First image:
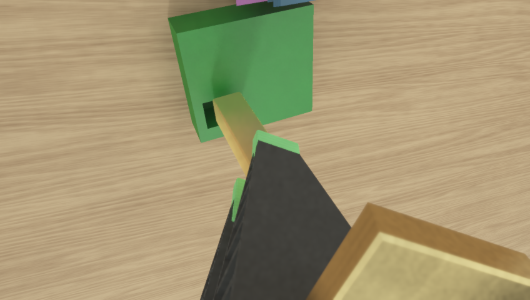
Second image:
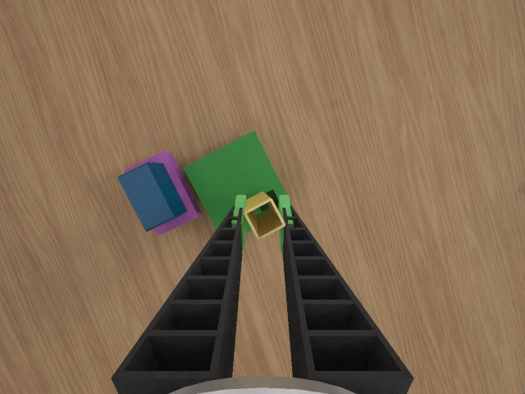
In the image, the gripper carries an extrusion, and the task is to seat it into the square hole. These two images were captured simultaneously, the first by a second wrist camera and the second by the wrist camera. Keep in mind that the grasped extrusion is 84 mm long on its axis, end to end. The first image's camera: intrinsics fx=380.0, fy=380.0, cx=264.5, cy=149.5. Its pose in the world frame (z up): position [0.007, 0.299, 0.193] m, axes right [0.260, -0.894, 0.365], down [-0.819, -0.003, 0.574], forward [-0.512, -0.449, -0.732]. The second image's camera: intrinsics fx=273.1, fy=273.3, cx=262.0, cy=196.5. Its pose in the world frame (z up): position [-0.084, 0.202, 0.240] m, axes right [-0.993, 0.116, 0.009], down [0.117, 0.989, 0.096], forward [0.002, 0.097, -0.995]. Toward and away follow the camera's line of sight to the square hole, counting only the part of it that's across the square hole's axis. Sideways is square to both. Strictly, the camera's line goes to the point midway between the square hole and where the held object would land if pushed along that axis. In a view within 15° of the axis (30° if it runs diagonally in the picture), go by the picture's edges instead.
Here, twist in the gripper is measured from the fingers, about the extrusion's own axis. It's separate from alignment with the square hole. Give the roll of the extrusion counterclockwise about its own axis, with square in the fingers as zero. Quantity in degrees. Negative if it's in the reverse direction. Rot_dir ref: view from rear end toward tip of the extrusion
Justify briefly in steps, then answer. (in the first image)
Across its tip, its midline runs from (214, 111) to (242, 103)
Square in the fingers, that would run from (215, 105) to (241, 109)
So it's rolled about 28° counterclockwise
=> 28
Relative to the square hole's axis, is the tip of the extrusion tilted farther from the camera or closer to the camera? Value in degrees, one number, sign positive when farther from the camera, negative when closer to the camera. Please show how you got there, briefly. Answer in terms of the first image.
If it were straight, the extrusion would be seen about 35° from end-on
It's seen about 38° from end-on
Its rear end leans 38 - 35 = 3° farther from the camera, so its tip points closer to the camera
=> -3
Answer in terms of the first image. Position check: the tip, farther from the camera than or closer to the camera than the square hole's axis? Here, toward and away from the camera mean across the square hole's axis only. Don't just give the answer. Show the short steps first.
Tip at (228, 107), square hole at (219, 112)
Gap along the axis ≈ 7.3 mm
Pushed straight in, it lands at (224, 100)
Its miss has a component of 8.2 px closer to the camera
Scale that way ≈ 1.57 px/mm
Offset = 8.2 / 1.57 = 5.2 mm
=> closer
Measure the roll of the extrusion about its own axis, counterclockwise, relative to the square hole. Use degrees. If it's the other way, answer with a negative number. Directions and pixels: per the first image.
1
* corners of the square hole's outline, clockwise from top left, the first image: (202, 103), (232, 95), (236, 121), (207, 128)
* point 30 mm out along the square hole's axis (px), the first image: (237, 143)
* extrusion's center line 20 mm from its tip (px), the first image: (241, 129)
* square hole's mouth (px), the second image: (268, 203)
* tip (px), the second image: (258, 204)
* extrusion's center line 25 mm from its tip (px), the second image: (260, 207)
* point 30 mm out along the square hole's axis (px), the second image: (269, 208)
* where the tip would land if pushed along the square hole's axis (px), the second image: (259, 202)
